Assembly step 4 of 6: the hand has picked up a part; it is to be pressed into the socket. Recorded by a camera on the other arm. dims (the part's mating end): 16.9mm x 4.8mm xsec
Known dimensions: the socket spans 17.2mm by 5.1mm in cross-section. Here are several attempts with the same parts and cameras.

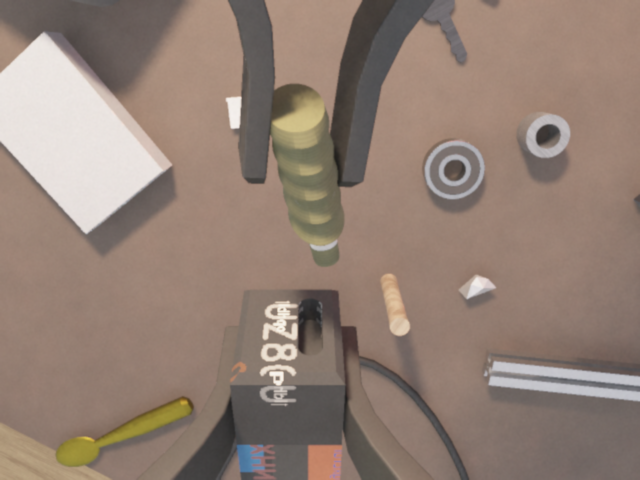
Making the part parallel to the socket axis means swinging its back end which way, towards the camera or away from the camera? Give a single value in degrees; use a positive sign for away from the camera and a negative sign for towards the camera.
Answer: 4
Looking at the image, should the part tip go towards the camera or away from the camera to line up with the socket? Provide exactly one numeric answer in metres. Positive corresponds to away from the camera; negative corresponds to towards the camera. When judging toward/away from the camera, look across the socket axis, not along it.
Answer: -0.0008
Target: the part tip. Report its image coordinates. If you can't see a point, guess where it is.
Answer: (321, 239)
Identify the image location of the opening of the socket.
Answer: (310, 325)
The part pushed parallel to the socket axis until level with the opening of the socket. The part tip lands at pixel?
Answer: (319, 322)
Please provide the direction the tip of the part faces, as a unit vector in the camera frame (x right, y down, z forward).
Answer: [0.17, 0.77, 0.61]

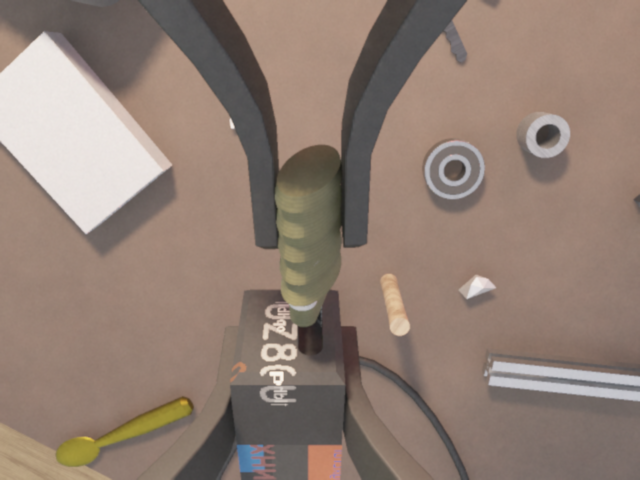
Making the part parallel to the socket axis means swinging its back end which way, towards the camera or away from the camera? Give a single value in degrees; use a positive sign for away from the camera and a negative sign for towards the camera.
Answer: 0
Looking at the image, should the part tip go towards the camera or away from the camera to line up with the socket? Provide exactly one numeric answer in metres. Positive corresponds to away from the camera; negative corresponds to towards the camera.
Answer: 0.0050
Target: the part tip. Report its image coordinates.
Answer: (312, 297)
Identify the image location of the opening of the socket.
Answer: (310, 325)
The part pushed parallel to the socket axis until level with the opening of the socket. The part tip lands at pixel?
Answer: (312, 342)
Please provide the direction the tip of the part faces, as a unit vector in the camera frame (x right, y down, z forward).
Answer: [0.02, 0.82, 0.57]

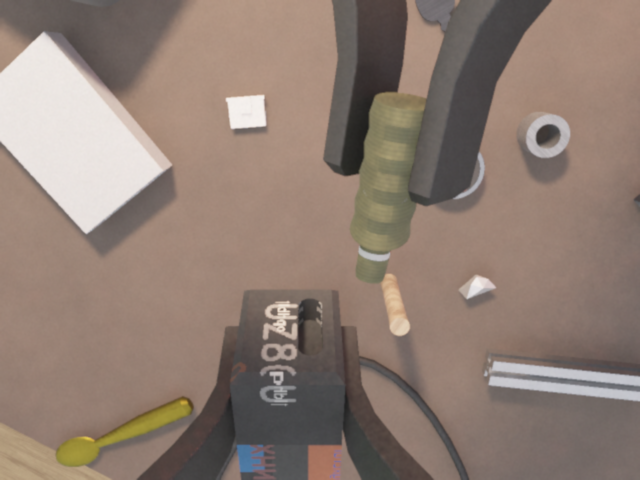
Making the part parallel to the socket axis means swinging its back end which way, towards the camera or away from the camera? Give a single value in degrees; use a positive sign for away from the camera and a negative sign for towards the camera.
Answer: -12
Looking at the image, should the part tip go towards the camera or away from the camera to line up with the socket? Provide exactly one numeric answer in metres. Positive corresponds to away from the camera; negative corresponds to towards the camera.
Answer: 0.0089
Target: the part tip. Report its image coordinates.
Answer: (373, 263)
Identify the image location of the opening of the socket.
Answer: (310, 325)
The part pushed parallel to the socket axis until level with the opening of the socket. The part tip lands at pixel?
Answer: (365, 359)
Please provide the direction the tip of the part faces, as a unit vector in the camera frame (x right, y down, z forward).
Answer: [-0.13, 0.91, 0.38]

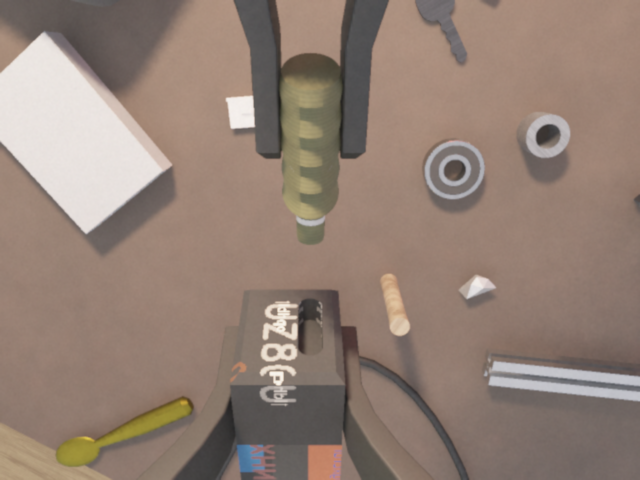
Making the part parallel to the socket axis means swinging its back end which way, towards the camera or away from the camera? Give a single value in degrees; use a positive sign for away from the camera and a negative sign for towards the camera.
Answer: 0
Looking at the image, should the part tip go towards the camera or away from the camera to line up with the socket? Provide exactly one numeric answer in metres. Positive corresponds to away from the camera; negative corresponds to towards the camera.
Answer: 0.0000
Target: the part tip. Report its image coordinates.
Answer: (310, 219)
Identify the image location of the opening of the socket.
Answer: (310, 325)
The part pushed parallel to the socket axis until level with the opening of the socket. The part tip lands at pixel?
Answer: (310, 325)
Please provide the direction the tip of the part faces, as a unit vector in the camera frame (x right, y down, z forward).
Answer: [0.00, 0.83, 0.56]

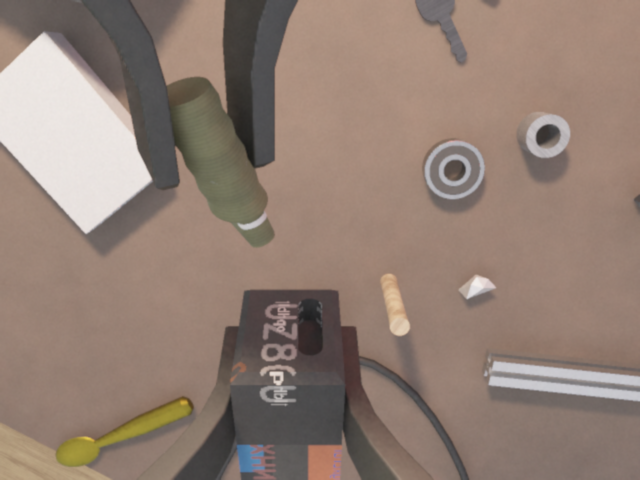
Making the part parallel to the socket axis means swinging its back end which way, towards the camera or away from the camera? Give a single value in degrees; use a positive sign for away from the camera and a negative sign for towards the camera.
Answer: -3
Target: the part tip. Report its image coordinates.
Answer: (251, 228)
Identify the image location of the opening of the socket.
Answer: (310, 325)
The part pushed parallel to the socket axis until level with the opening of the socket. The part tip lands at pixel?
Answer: (258, 326)
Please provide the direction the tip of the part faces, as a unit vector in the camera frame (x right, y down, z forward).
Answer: [0.36, 0.78, 0.51]

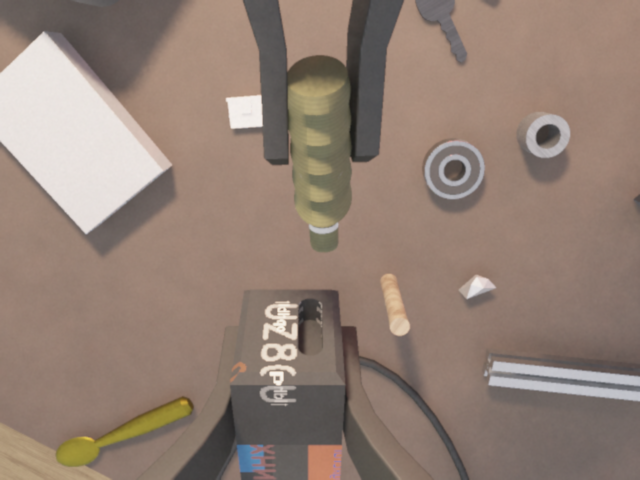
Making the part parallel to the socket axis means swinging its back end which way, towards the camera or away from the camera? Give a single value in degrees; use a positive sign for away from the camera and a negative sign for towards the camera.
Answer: 1
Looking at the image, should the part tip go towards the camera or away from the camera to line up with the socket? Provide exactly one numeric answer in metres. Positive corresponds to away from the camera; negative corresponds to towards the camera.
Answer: 0.0024
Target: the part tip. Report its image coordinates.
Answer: (324, 225)
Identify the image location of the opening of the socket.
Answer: (310, 325)
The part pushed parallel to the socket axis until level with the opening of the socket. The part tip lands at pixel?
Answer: (322, 333)
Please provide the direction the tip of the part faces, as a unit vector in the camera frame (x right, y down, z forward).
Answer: [0.06, 0.81, 0.58]

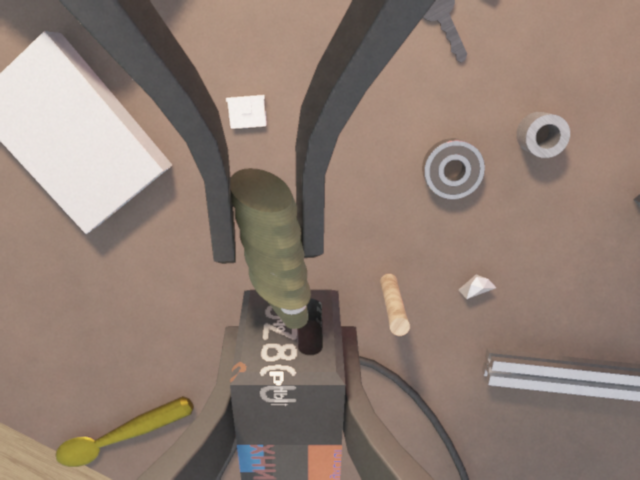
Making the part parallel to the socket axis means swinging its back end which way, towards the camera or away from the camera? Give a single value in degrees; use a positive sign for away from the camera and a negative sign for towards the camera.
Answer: 0
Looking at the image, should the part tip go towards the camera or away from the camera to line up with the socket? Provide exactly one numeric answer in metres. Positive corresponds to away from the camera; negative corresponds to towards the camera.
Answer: -0.0008
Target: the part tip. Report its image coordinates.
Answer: (283, 304)
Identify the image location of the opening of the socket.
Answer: (310, 325)
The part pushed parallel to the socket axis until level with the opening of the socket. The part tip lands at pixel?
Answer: (284, 323)
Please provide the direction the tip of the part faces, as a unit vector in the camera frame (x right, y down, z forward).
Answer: [0.13, 0.81, 0.57]

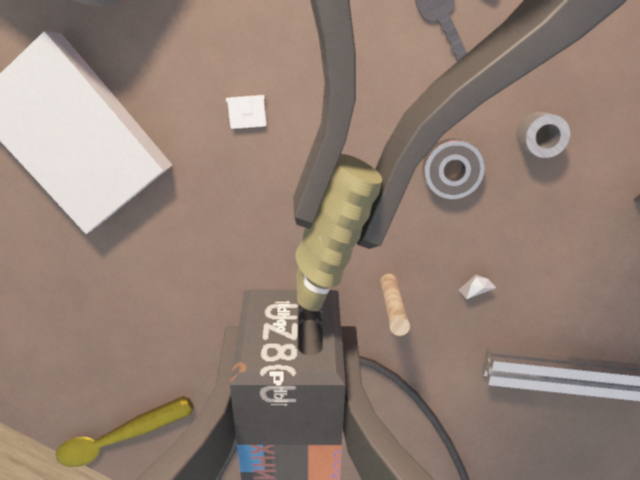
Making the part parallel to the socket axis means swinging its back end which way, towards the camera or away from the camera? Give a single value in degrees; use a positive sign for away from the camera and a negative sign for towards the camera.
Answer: -13
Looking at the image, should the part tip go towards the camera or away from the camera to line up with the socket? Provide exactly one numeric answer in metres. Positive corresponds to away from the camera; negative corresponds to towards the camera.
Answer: -0.0020
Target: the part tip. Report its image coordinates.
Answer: (307, 290)
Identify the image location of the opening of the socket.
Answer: (310, 325)
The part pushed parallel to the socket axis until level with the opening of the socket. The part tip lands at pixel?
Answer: (307, 318)
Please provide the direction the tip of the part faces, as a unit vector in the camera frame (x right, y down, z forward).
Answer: [-0.35, 0.88, 0.34]
